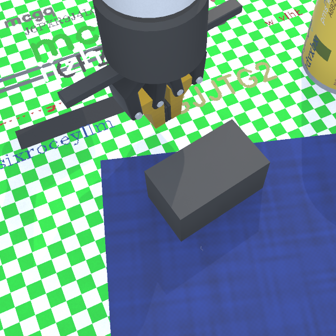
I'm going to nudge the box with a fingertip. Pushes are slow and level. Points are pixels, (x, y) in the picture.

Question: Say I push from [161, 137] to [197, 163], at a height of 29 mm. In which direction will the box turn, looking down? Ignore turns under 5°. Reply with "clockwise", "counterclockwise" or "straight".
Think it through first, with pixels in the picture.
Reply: In the picture, it goes mostly right.
The center of mass is at [206, 180]. Projected to the push's height, it's at [207, 171].
The push's line passes through the center of mass.
Pushing right, through the center of mass, slides it with almost no turn.
Answer: straight
